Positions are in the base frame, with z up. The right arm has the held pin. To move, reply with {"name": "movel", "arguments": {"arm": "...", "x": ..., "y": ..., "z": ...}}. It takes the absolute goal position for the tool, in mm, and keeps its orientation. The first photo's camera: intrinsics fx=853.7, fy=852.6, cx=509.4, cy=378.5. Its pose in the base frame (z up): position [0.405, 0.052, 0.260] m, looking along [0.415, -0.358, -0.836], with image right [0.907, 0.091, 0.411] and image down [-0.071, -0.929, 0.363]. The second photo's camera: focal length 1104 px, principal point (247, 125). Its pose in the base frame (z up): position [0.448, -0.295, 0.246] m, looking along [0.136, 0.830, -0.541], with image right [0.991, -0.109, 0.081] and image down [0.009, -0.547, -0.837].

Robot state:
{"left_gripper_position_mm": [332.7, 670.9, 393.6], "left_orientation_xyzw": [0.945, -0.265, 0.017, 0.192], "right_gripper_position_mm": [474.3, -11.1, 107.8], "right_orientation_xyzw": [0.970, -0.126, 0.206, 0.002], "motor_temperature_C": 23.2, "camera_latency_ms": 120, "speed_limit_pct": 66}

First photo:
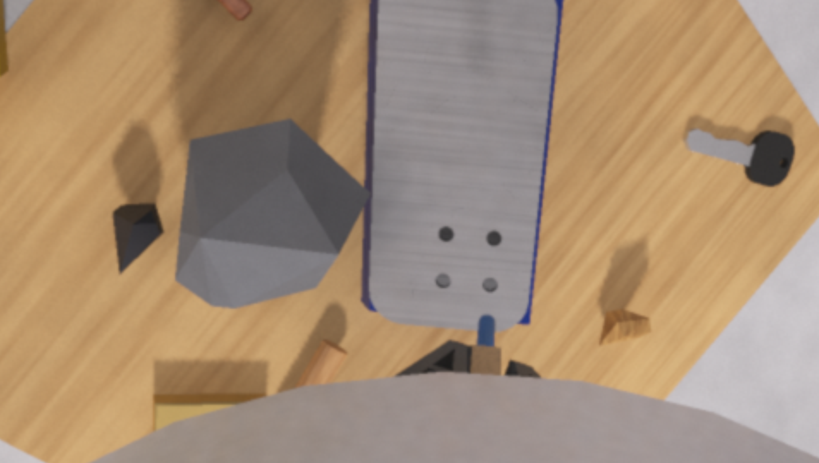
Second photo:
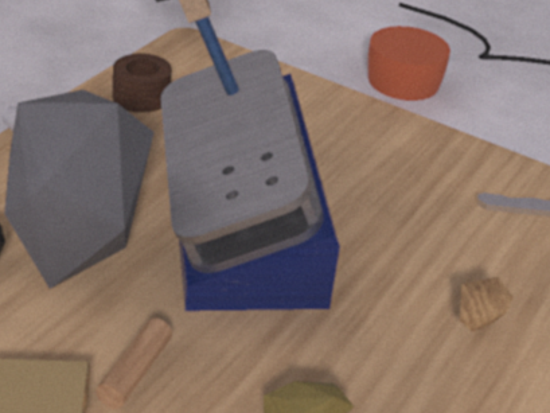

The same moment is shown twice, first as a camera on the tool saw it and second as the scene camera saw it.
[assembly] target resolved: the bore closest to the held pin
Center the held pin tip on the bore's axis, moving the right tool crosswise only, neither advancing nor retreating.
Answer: {"name": "movel", "arguments": {"arm": "right", "x": 474.3, "y": -11.2, "z": 107.8}}
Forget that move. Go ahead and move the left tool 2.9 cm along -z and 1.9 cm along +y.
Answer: {"name": "movel", "arguments": {"arm": "left", "x": 332.7, "y": 689.9, "z": 364.6}}
